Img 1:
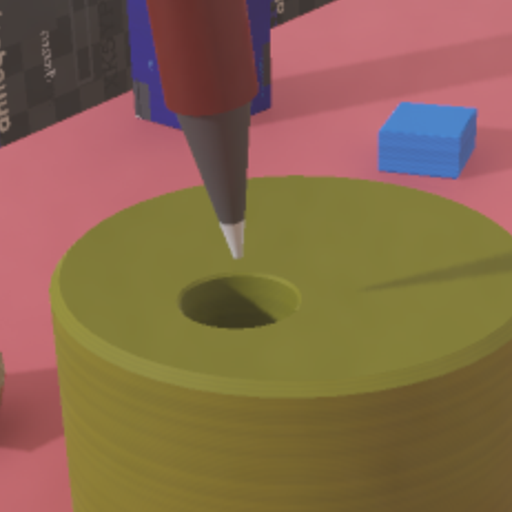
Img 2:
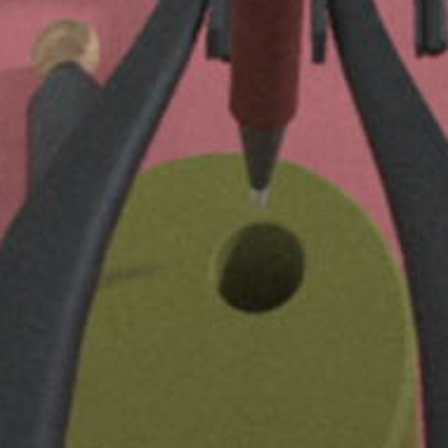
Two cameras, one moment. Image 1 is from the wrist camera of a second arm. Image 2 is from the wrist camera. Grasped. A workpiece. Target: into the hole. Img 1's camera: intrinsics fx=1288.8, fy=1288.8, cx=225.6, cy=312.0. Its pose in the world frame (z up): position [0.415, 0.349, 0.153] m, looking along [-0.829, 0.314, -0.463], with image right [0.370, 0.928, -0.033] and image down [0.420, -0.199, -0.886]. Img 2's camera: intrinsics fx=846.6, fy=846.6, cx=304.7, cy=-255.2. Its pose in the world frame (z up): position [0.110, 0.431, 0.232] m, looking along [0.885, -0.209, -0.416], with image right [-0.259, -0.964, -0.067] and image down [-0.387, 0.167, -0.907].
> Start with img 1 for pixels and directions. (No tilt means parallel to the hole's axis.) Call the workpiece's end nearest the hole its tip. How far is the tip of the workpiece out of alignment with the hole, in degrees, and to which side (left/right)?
6.5 degrees, right
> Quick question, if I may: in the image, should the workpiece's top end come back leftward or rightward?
It should come back 6.5° rightward.
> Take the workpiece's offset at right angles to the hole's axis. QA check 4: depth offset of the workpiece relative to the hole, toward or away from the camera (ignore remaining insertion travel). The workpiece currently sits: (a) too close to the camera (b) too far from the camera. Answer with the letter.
a
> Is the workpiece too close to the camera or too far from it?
Too close
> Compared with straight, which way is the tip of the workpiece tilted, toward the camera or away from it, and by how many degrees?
Away from the camera, 5.2°
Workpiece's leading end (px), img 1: (238, 256)
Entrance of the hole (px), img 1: (239, 299)
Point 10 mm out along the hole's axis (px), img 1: (237, 245)
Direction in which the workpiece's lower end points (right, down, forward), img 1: [0.15, 0.83, 0.54]
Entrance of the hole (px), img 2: (258, 264)
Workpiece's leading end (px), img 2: (258, 207)
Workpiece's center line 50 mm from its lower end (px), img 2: (267, 19)
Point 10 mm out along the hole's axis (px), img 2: (254, 234)
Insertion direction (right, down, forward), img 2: [0.07, 0.91, 0.42]
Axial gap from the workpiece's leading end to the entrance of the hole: 10.7 mm
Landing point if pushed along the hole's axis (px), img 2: (262, 240)
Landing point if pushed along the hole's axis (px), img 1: (239, 314)
